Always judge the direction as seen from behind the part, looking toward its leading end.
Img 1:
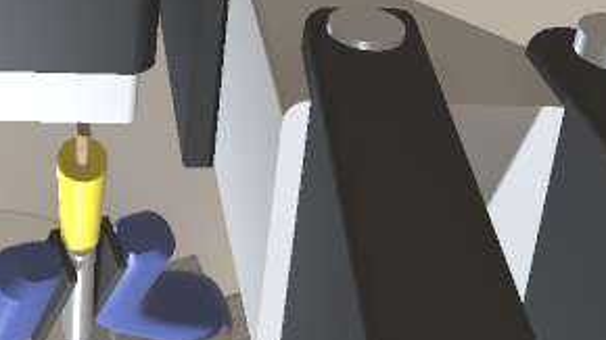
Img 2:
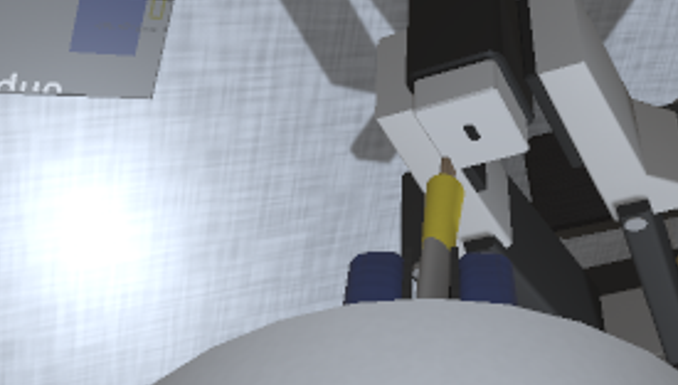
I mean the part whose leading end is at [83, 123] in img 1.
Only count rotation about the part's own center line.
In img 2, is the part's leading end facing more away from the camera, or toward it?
away
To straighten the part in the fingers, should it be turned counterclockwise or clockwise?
clockwise
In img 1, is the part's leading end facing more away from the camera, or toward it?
toward
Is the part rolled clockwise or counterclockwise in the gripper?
counterclockwise
